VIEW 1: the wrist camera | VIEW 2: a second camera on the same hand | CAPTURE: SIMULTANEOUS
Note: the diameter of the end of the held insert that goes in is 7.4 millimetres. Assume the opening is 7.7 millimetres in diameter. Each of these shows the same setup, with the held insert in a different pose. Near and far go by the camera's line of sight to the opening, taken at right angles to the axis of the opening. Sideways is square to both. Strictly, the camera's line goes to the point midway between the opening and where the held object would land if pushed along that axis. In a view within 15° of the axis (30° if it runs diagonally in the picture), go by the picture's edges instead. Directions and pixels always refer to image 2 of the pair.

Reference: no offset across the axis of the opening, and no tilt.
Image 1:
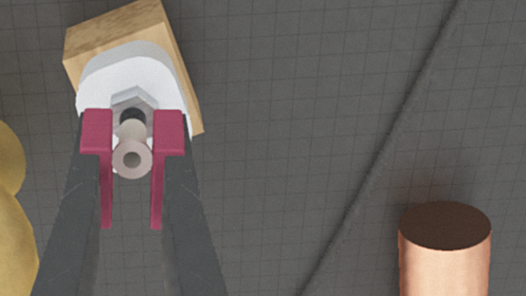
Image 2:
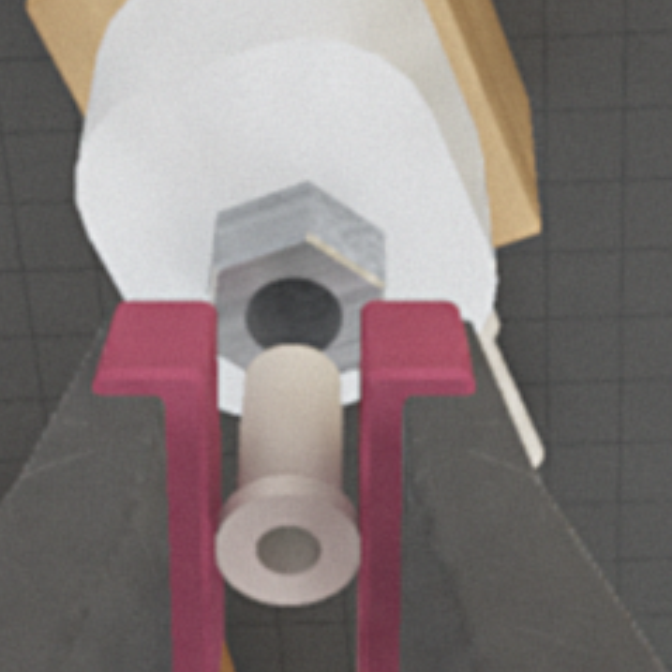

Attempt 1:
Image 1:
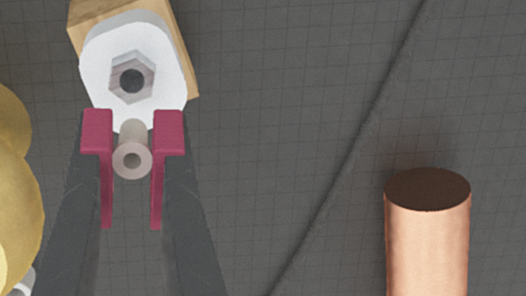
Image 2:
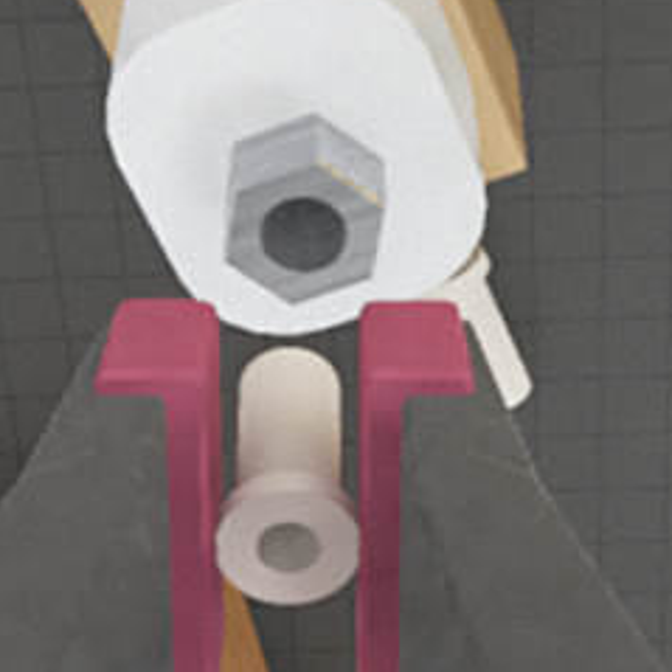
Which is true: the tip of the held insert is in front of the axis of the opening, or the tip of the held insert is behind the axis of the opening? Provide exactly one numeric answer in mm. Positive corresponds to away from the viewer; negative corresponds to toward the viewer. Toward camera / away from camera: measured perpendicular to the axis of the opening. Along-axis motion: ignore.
-4.5
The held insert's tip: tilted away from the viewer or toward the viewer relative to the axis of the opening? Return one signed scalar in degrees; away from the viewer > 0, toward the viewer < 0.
+1
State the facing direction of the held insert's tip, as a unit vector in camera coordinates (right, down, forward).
[-0.01, -0.60, 0.80]
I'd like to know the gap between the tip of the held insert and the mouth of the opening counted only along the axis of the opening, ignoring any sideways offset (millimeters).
28.7

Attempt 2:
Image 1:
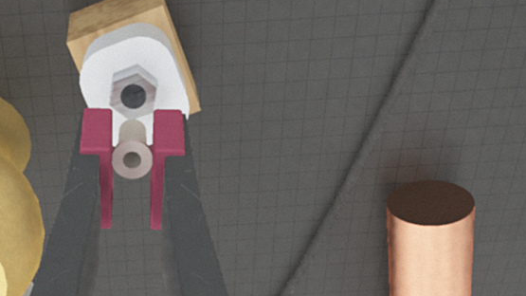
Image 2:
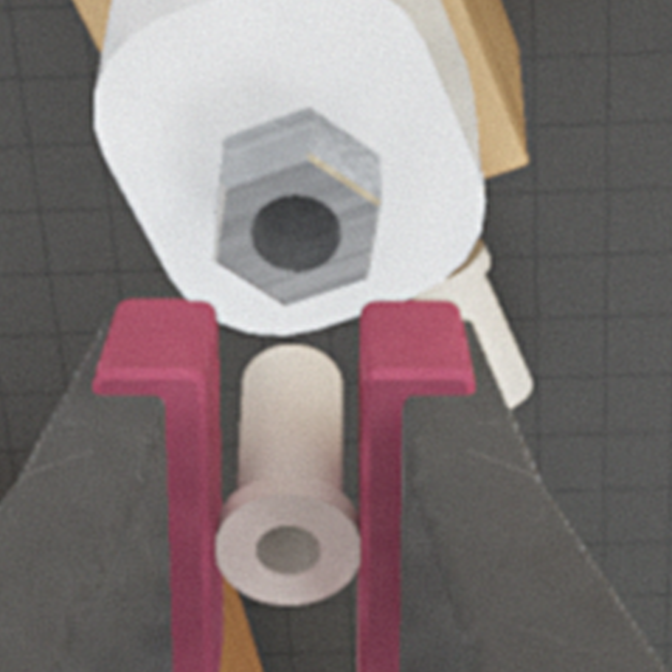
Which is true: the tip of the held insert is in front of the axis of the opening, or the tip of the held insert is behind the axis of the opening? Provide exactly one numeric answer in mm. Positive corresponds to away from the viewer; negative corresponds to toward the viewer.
-1.9
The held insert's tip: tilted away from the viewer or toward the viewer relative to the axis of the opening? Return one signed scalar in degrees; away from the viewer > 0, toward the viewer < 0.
0
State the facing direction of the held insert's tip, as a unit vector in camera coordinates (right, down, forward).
[0.00, -0.63, 0.78]
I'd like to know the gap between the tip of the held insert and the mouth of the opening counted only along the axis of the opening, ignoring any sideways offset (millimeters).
23.9

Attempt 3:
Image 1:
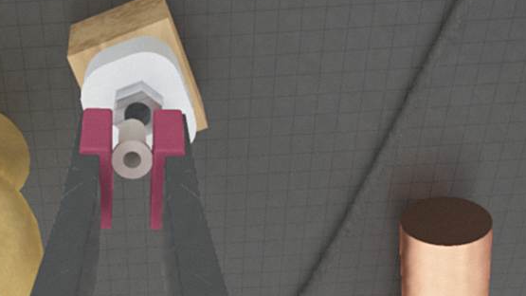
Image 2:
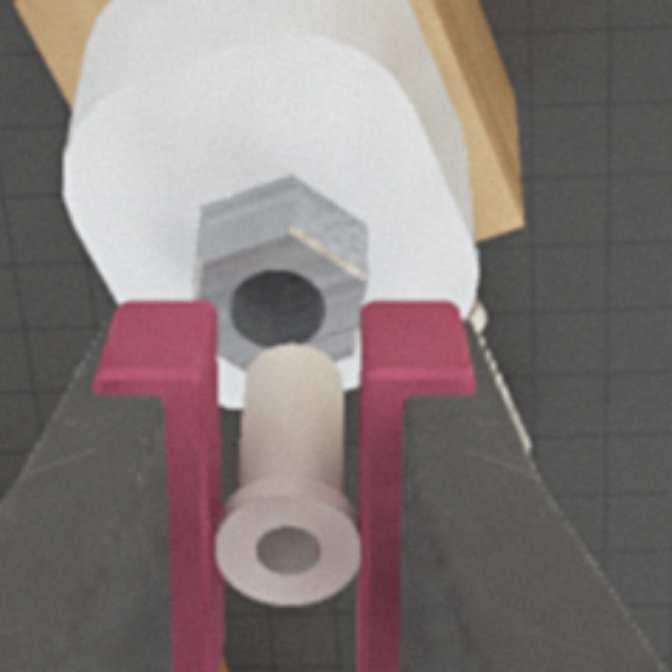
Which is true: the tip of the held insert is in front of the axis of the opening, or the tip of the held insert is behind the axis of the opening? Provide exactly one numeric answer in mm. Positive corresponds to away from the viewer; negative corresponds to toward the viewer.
-0.9
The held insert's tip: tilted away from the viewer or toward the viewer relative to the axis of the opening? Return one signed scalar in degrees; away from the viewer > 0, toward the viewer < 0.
0
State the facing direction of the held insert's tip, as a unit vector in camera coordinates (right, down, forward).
[0.01, -0.63, 0.78]
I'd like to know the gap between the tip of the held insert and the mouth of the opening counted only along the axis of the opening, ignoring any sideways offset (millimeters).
11.0

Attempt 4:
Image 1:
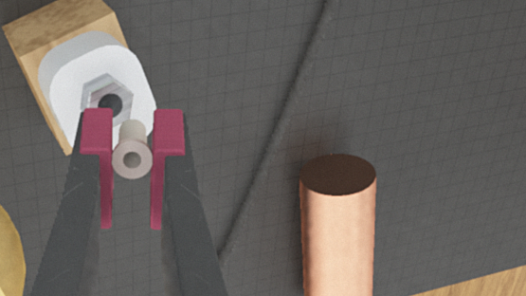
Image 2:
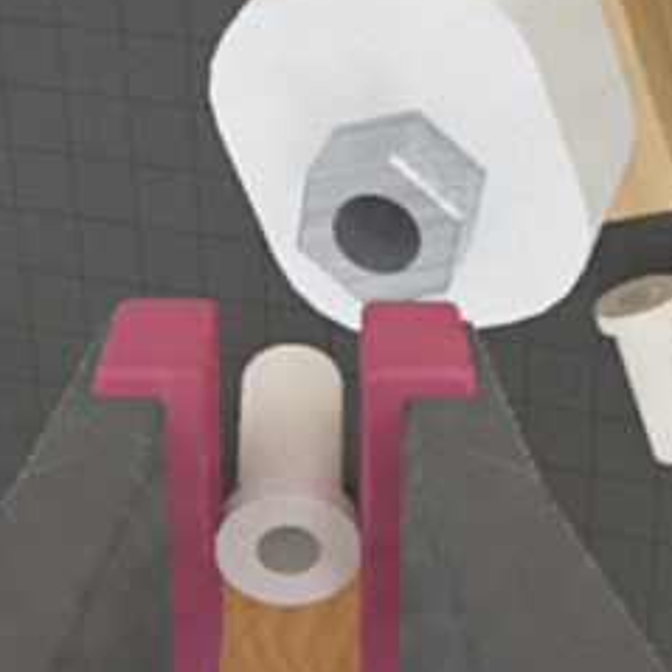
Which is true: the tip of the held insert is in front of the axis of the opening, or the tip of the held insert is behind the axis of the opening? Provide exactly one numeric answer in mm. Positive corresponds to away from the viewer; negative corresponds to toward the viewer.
0.0
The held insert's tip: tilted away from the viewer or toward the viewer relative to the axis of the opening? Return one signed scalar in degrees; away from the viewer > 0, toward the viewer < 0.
+7
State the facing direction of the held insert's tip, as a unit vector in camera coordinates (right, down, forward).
[0.00, -0.63, 0.78]
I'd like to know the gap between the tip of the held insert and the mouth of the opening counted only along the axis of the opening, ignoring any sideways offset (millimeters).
21.8

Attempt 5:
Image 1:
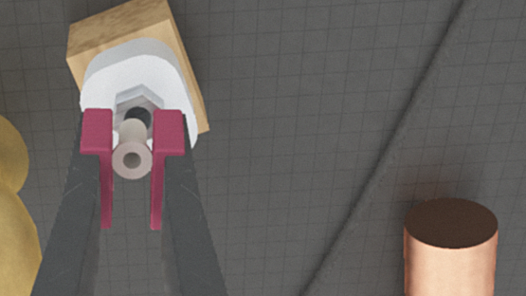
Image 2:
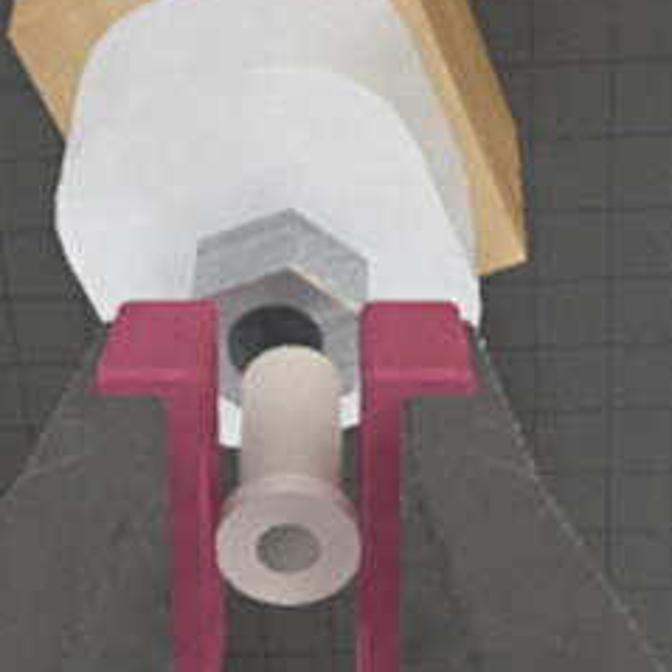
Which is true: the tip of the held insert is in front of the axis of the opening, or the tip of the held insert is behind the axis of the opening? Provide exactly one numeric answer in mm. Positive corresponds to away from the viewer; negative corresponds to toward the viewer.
-0.8
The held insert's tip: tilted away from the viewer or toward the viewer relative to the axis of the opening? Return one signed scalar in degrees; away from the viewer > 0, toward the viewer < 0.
0
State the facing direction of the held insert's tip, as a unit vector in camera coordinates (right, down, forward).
[0.00, -0.61, 0.79]
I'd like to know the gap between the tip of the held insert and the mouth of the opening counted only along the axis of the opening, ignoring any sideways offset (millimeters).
6.5
